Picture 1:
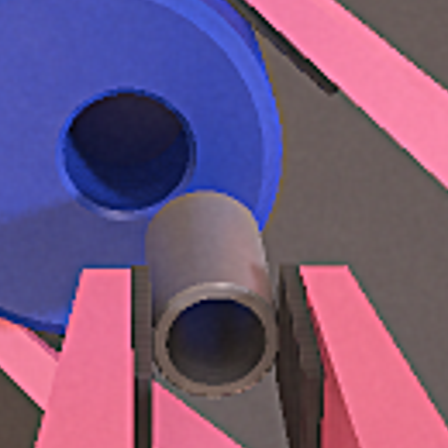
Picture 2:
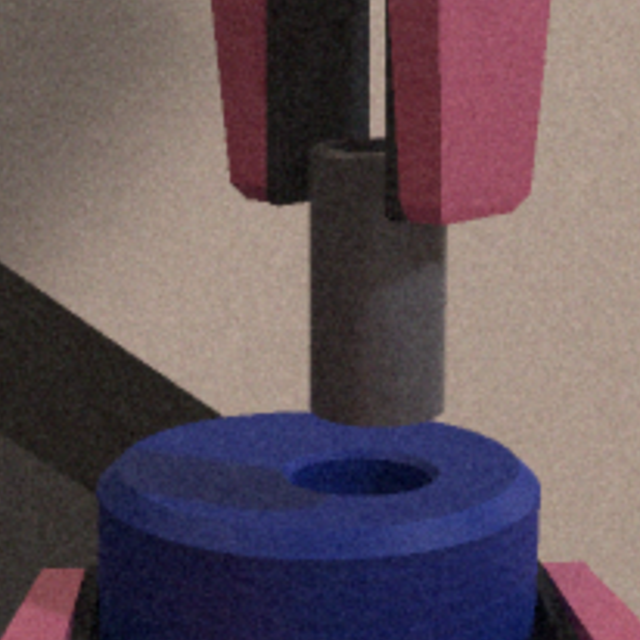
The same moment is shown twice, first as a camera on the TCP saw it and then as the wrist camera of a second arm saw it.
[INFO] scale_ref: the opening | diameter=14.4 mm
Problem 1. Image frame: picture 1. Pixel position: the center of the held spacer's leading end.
(202, 244)

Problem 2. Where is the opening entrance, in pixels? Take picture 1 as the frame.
(126, 155)

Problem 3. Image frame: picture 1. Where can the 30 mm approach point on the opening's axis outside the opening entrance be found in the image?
(126, 251)

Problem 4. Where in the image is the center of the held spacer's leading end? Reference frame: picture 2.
(377, 407)

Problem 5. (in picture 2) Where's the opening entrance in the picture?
(360, 471)

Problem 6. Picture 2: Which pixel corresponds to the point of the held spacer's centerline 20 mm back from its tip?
(378, 198)

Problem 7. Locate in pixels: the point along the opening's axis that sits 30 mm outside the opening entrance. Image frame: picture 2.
(364, 180)

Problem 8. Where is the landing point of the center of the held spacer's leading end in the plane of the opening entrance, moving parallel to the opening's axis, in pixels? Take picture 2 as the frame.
(375, 505)

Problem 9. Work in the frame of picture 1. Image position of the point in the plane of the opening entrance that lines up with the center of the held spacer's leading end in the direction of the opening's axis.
(199, 213)

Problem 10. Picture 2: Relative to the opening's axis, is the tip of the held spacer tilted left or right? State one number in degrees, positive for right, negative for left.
0.4

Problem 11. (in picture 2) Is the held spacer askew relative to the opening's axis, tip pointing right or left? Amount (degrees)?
right, 0.4 deg

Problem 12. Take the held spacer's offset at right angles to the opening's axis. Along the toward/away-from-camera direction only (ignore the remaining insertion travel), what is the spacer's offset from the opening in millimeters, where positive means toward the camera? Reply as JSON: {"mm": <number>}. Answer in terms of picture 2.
{"mm": 10.9}

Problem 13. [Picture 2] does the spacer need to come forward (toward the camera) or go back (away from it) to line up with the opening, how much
back, 10.9 mm

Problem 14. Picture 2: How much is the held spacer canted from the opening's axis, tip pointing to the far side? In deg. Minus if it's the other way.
1.4
